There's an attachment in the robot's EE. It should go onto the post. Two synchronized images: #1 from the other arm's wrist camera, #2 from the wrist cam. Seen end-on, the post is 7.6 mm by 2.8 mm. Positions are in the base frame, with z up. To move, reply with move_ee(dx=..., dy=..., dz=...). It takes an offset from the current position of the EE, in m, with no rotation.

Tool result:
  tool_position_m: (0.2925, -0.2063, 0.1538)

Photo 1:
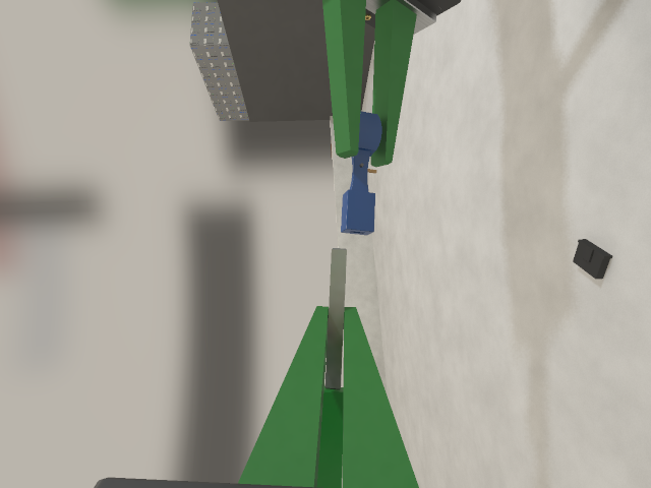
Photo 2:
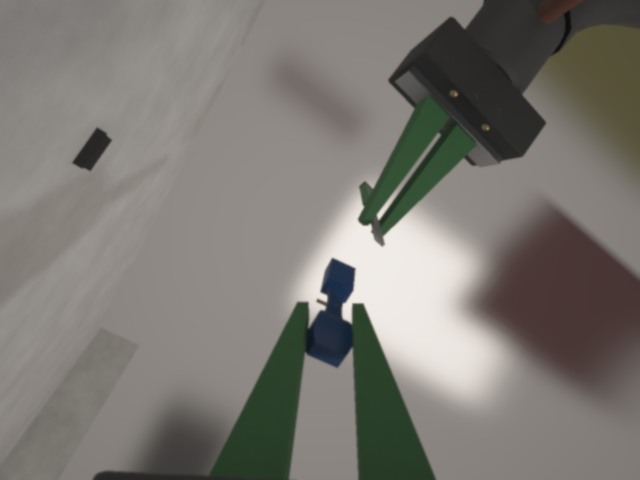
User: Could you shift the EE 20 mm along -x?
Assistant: move_ee(dx=-0.0200, dy=0.0000, dz=0.0000)
